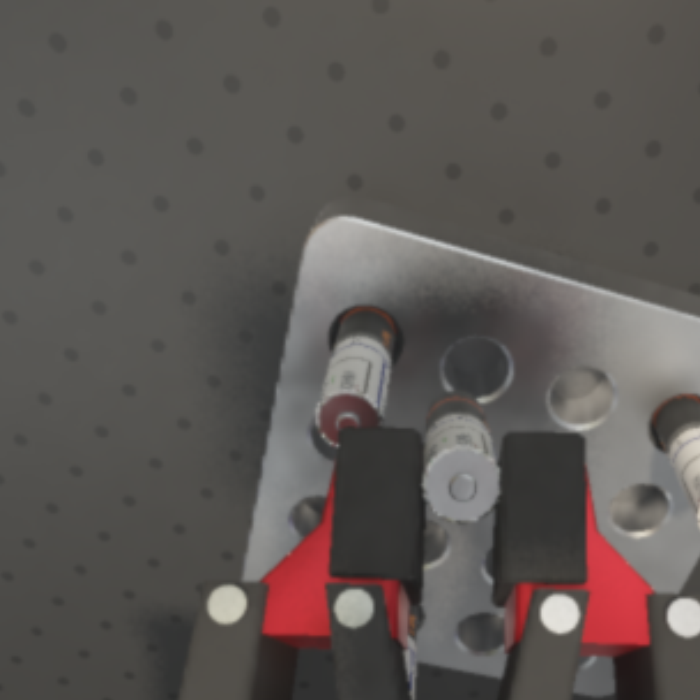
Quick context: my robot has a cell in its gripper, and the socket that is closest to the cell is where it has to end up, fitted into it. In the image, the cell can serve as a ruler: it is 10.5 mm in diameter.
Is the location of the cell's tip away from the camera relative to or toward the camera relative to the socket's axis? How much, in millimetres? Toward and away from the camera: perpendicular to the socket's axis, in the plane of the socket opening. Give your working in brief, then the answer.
Tip at [455, 418], socket at [476, 370]
Gap along the axis ≈ 13.4 mm
Pushed straight in, it lands at [454, 386]
Its miss has a component of 14.7 px away from the camera
Scale that way ≈ 4.71 px/mm
Offset = 14.7 / 4.71 = 3.1 mm
Answer: 3.1 mm away

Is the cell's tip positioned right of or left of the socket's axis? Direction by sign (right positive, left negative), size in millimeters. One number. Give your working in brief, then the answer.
Tip at [455, 418], socket at [476, 370]
Gap along the axis ≈ 13.4 mm
Pushed straight in, it lands at [454, 386]
Its miss has a component of 22.7 px left
Scale that way ≈ 5.16 px/mm
Offset = 22.7 / 5.16 = 4.4 mm
Answer: -4.4

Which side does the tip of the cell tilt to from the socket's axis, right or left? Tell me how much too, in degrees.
1 degree left

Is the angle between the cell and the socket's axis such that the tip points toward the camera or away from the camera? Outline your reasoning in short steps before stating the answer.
Tip at [455, 418]
30 mm back along its center line: [459, 459]
If it were straight, that would be at [457, 513]
The difference has a component of 49.0 px toward the camera
At about 5.69 px/mm, that's 49.0 / 5.69 = 8.6 mm
Its back end leans asin(8.6 / 30) = 17° that way, so its tip points away from the camera
Answer: away
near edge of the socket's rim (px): [475, 339]
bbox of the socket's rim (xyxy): [443, 339, 509, 399]
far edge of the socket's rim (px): [477, 399]
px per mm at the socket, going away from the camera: 4.8
